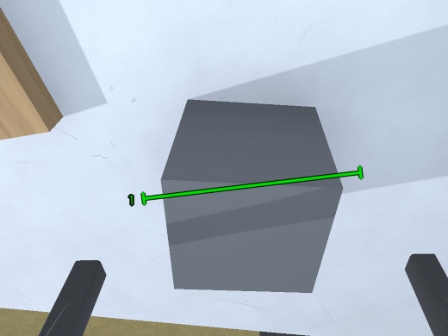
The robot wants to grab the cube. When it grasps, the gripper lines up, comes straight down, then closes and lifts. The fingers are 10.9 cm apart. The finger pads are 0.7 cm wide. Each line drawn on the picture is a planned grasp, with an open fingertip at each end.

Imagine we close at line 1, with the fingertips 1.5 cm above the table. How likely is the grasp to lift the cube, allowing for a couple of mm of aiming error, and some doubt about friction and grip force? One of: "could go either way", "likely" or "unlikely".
likely
